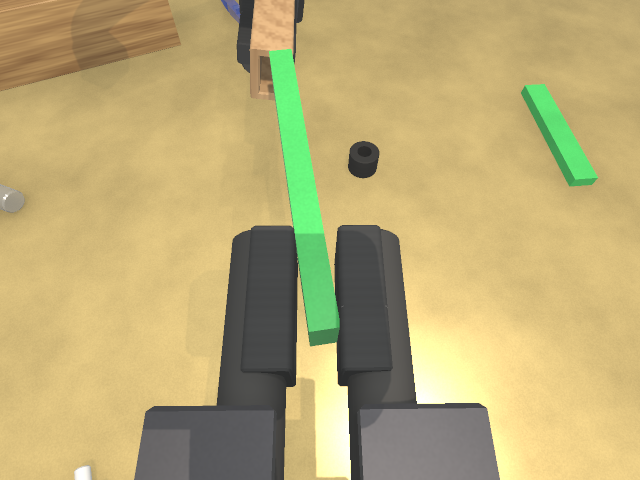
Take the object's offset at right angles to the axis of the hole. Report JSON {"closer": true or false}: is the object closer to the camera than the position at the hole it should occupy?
{"closer": true}
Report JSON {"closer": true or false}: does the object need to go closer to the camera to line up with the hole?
{"closer": false}
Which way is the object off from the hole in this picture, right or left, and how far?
Right, 4 mm
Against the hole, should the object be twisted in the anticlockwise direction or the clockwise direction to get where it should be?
clockwise
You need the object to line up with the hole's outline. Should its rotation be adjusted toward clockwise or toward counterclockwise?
It should be adjusted toward clockwise.
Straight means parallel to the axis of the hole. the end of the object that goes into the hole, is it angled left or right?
left
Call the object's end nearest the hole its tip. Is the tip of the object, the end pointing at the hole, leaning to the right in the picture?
No
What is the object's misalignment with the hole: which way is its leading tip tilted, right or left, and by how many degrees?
Left, 8.2 degrees
